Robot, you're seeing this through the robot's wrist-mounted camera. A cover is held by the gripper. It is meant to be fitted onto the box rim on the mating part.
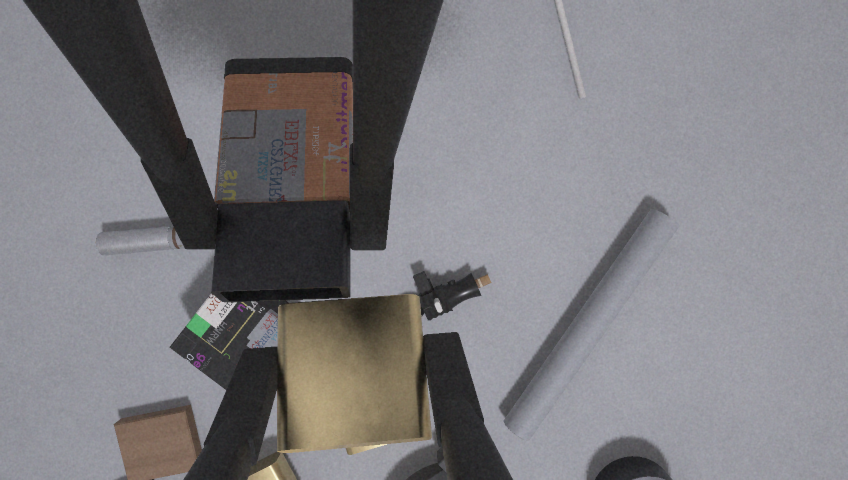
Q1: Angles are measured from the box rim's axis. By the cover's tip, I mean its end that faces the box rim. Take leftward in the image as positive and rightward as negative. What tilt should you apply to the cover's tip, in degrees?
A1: -2.0°
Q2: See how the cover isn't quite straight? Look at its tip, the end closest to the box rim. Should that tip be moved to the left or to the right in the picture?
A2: Right
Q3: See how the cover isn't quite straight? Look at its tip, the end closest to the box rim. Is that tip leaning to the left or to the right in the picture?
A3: Left
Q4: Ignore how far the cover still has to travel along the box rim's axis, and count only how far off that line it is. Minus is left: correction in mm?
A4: -16.8 mm
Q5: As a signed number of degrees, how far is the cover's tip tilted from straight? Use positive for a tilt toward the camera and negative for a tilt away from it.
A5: -1.9°
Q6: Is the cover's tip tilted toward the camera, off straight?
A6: No.
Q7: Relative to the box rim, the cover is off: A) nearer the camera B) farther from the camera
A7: B
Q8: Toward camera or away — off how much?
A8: 7.3 mm away from the camera.
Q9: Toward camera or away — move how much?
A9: 7.3 mm toward the camera.
